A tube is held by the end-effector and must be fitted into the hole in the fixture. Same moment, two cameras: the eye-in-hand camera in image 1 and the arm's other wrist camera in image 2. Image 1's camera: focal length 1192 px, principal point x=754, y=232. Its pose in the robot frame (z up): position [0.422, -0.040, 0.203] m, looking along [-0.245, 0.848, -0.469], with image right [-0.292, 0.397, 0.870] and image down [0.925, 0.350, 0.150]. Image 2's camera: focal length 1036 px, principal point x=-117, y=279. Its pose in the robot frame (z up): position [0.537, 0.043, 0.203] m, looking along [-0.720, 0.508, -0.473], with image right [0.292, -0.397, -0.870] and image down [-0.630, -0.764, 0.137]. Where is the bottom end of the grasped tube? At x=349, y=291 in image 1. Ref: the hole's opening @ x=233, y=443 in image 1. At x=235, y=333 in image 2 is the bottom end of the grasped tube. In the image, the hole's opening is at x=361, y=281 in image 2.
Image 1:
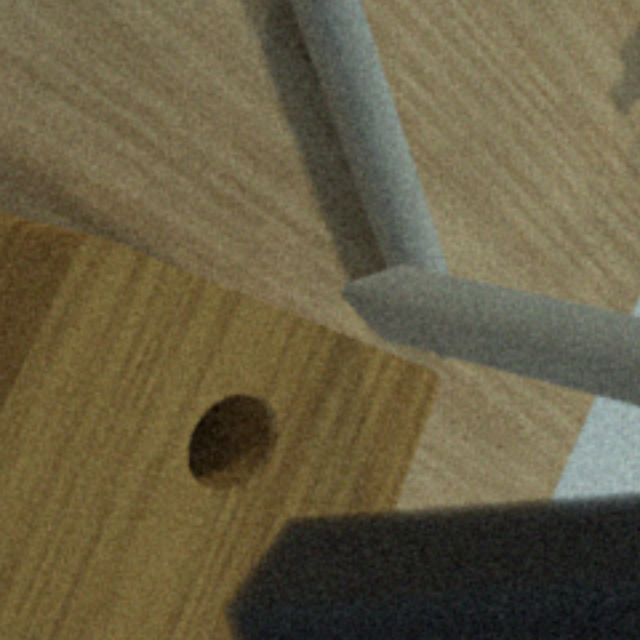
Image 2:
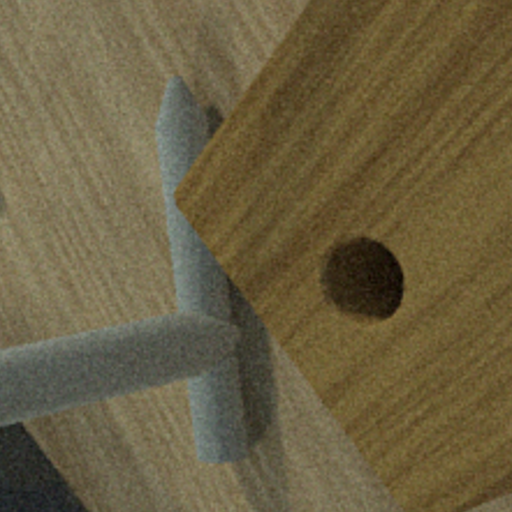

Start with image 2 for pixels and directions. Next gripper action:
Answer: Shift the tube 4.3 mm up in the image and 31.0 mm towards the camera. Then push it straight in.
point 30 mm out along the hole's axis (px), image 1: x=368, y=490
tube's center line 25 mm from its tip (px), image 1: x=457, y=317
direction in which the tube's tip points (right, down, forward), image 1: [-0.87, -0.15, 0.47]
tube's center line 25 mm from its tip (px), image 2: x=141, y=355
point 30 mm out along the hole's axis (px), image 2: x=239, y=307
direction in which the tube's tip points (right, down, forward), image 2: [0.87, -0.14, 0.47]
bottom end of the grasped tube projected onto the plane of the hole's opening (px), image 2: x=235, y=333
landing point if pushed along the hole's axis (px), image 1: x=348, y=291

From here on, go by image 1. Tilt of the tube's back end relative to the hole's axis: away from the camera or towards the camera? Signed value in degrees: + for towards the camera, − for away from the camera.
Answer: 0
